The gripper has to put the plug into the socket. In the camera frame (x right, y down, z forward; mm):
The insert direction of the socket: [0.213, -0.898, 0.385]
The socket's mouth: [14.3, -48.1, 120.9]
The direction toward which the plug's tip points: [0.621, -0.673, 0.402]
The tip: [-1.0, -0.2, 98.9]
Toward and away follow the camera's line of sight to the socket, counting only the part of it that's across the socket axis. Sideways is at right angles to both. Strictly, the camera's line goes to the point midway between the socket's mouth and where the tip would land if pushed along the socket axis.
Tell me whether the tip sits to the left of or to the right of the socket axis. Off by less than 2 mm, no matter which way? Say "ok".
Left
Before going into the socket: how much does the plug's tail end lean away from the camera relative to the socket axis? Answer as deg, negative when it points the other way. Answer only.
-4.3
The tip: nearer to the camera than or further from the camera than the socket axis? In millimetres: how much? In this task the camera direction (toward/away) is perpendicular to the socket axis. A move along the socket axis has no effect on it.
Nearer, 1 mm
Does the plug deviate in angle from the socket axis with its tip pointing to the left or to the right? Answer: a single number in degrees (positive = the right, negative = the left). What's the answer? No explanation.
26.6
